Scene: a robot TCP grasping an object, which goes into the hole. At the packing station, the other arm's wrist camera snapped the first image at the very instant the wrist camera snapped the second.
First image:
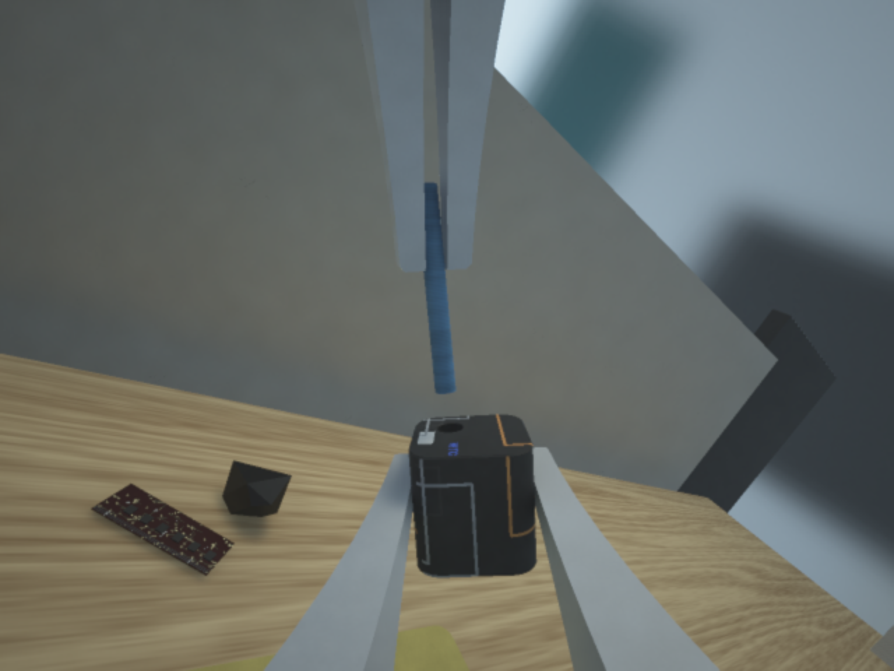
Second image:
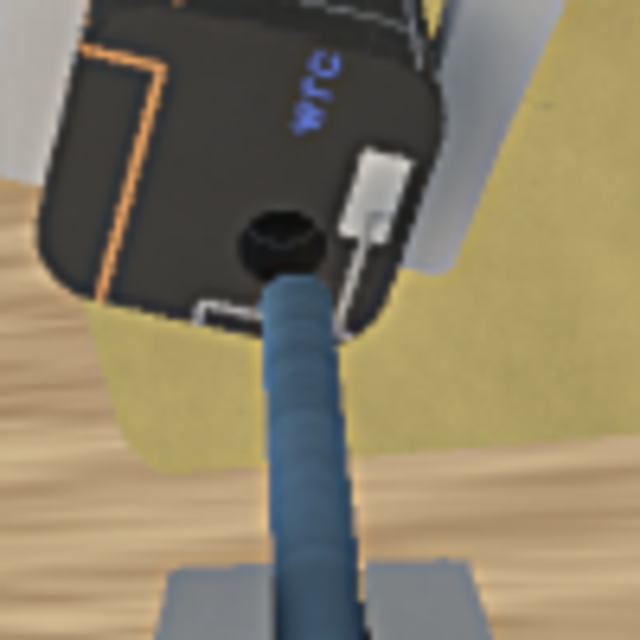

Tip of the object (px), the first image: (445, 391)
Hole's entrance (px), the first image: (450, 427)
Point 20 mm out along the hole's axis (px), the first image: (445, 357)
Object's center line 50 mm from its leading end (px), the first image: (428, 203)
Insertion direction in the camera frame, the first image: [0.06, 0.99, 0.14]
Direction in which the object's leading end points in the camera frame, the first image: [0.09, 0.99, 0.11]
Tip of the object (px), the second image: (296, 303)
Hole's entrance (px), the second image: (282, 249)
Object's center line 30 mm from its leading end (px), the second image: (315, 566)
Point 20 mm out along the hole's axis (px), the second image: (286, 386)
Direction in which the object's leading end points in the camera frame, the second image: [0.01, -0.47, 0.88]
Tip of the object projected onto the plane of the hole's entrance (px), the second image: (293, 233)
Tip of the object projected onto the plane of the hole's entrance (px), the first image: (448, 429)
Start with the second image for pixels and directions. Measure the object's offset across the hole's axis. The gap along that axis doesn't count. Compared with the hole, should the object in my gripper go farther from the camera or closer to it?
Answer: It should go farther from the camera.
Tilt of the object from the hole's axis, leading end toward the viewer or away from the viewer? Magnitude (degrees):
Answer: Toward, 2 deg
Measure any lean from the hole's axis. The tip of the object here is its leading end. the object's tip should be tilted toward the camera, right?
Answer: no
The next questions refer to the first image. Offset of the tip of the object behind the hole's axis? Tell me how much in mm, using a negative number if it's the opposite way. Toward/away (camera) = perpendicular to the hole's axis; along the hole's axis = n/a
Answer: -1.6
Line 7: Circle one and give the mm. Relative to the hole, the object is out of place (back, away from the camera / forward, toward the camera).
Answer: Forward, toward the camera, 1.6 mm
